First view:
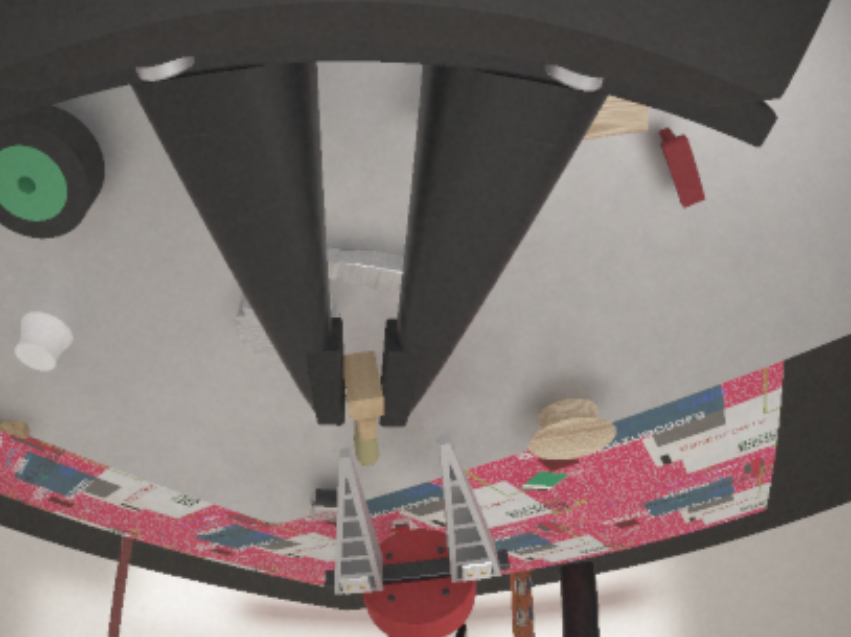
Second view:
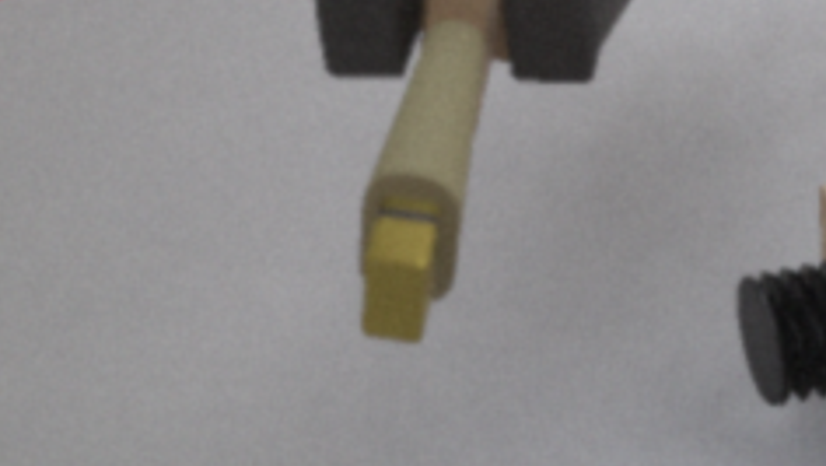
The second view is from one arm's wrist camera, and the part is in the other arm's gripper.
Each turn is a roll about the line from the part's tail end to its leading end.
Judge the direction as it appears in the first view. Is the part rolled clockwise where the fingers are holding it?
no
